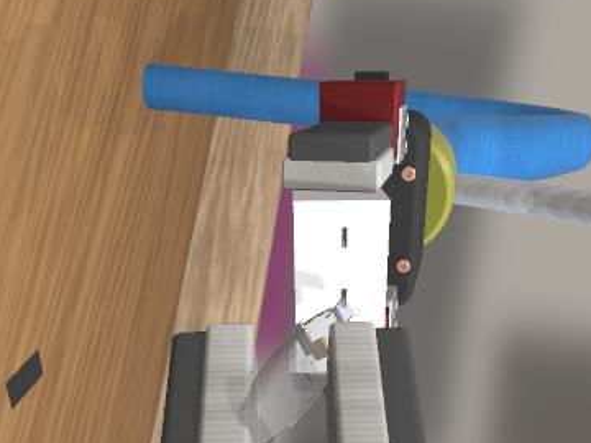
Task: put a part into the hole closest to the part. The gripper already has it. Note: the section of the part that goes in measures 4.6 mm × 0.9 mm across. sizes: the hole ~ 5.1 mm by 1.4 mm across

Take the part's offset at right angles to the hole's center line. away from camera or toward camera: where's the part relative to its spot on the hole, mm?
toward camera, 2.4 mm
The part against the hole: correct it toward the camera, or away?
away
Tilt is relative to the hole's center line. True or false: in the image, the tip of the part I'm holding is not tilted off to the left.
True
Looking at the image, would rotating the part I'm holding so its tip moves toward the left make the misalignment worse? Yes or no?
No
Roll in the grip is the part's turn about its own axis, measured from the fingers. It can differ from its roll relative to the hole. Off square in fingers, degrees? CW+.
-30.2°
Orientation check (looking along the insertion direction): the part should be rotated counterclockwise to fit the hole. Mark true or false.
False
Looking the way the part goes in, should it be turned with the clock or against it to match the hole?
With it
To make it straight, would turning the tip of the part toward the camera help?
Yes
